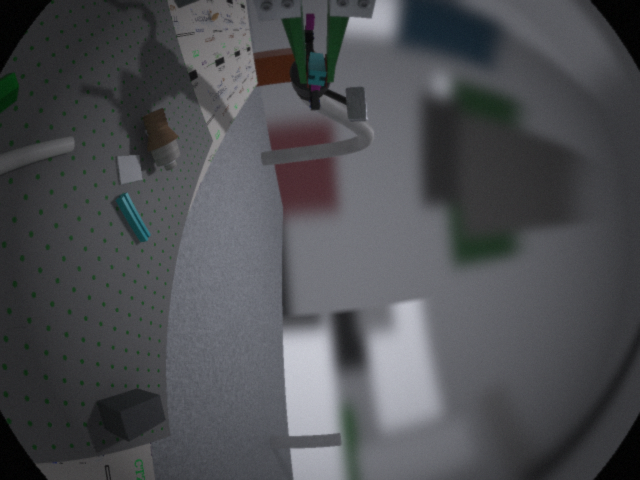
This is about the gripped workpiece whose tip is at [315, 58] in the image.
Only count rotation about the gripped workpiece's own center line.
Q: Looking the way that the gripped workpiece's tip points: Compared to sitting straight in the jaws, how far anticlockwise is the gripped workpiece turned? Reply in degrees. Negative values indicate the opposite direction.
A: -10

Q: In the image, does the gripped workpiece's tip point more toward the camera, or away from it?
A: Away
